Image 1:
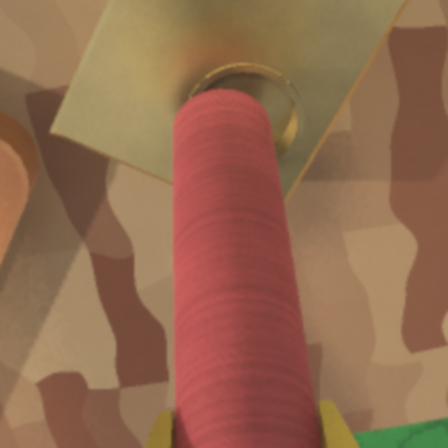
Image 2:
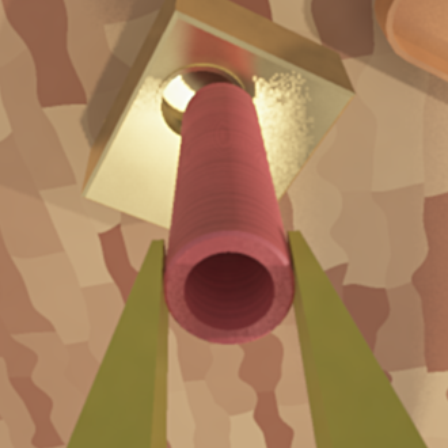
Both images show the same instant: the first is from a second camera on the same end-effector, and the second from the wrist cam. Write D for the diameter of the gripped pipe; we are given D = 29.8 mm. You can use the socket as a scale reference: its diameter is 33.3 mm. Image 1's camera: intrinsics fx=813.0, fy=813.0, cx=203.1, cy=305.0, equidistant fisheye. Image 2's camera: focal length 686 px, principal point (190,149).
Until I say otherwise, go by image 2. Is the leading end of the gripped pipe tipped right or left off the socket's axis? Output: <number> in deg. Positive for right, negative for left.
1
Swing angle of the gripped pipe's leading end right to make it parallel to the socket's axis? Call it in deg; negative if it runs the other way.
-1
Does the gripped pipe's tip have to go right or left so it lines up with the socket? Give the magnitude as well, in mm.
Left, 7 mm
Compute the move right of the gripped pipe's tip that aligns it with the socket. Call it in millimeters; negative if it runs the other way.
-7
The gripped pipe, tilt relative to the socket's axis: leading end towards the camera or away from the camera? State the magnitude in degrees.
Away, 13°
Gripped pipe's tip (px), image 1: (221,130)
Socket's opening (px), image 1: (244,122)
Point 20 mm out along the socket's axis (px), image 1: (247,146)
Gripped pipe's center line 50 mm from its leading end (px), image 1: (231,240)
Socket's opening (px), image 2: (201,107)
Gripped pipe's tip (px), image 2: (220,119)
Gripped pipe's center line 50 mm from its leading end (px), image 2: (222,167)
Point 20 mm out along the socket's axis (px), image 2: (202,134)
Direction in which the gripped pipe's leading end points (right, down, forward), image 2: [0.03, -0.35, 0.94]
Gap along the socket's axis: 9 mm
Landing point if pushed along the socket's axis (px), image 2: (219,108)
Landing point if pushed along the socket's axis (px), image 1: (221,120)
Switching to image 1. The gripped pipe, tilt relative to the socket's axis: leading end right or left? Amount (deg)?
0°
